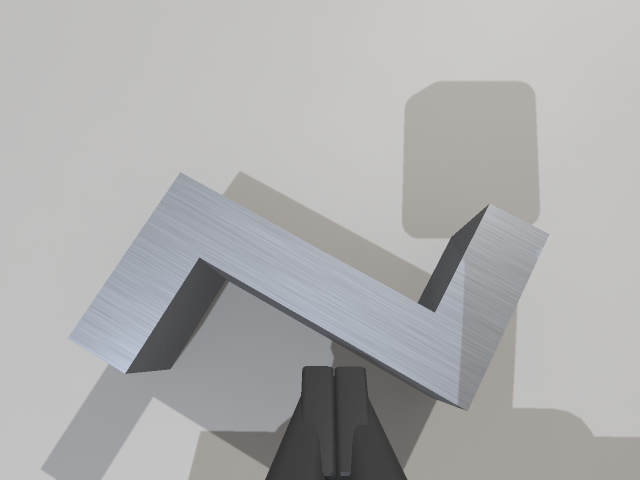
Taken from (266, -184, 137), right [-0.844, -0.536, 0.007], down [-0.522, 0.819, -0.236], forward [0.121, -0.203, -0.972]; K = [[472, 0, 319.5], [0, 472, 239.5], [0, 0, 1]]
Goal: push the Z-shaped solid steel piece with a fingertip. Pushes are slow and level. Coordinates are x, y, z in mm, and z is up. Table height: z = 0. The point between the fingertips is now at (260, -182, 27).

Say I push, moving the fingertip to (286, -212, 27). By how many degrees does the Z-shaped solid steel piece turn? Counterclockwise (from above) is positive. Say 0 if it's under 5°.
29

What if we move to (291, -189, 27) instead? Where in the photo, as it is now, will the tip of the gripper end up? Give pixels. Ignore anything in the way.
(235, 275)
